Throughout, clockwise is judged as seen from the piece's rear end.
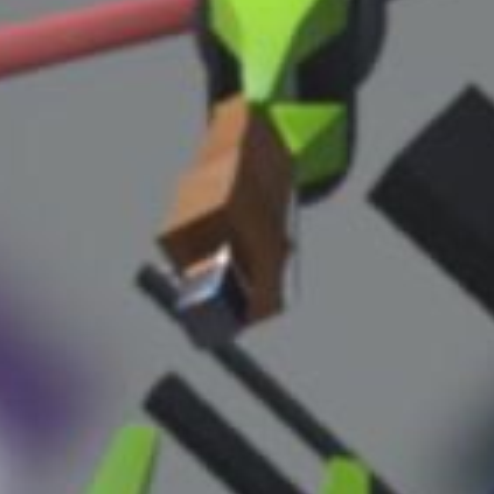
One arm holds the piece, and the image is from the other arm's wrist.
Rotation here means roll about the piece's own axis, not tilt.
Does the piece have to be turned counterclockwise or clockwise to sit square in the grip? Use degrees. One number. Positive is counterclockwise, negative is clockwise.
27
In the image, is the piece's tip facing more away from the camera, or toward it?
toward
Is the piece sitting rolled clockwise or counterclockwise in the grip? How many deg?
clockwise, 27 degrees
